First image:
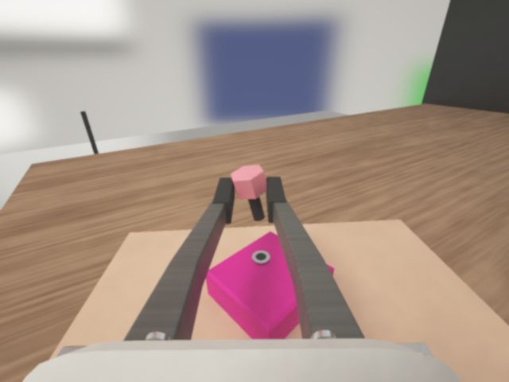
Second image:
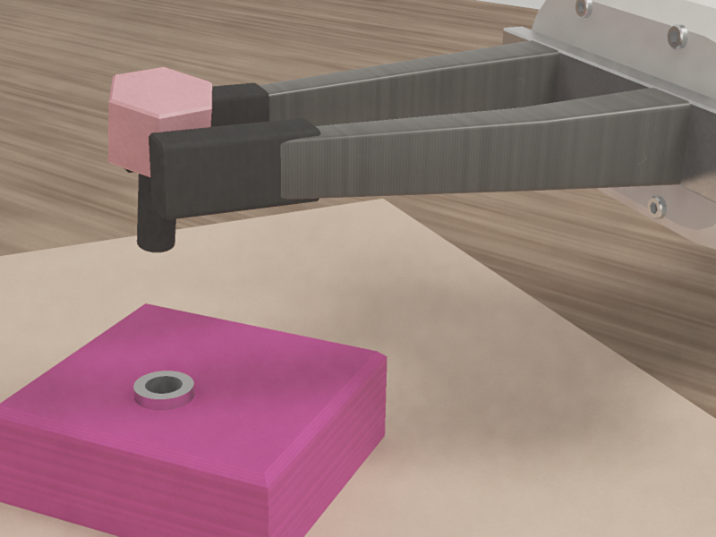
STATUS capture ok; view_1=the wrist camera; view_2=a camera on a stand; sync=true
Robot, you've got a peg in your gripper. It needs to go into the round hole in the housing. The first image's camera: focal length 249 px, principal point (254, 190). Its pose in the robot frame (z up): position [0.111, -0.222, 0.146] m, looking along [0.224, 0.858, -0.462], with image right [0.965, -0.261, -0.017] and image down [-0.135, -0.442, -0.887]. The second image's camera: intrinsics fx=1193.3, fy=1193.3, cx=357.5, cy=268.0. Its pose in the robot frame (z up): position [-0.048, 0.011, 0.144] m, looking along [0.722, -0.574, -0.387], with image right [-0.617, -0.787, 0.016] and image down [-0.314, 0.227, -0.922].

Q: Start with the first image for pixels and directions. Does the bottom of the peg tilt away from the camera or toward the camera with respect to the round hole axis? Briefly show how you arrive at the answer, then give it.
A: Bottom at (259, 217)
30 mm back along its center line: (247, 176)
If it were straight, that would be at (258, 174)
The difference has a component of 0.6 px toward the camera
At about 0.7 px/mm, that's 0.6 / 0.7 = 0.9 mm
Its rear end leans asin(0.9 / 30) = 2° that way, so its bottom points away from the camera
=> away
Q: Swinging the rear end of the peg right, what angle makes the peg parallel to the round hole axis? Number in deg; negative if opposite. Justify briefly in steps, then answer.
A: Bottom at (259, 217)
30 mm back along its center line: (247, 176)
If it were straight, that would be at (258, 174)
The difference has a component of 11.0 px left
At about 1.71 px/mm, that's 11.0 / 1.71 = 6.4 mm
Its rear end leans asin(6.4 / 30) = 12° that way, so its bottom points right
=> 12
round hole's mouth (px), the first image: (261, 256)
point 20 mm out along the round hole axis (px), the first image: (260, 233)
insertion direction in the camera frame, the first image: [0.02, 0.89, 0.46]
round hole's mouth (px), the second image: (163, 384)
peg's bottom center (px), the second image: (155, 242)
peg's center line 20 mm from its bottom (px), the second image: (159, 153)
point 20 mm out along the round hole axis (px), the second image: (159, 297)
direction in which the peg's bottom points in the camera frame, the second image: [-0.12, 0.83, 0.55]
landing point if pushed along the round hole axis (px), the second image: (163, 387)
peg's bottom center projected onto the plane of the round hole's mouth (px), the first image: (259, 256)
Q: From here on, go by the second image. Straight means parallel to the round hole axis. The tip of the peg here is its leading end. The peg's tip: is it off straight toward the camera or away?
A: Away, by 12°.
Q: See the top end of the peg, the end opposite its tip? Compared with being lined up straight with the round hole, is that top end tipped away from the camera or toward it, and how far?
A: Toward the camera, 12 degrees.
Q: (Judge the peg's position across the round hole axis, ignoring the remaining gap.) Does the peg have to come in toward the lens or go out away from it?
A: out
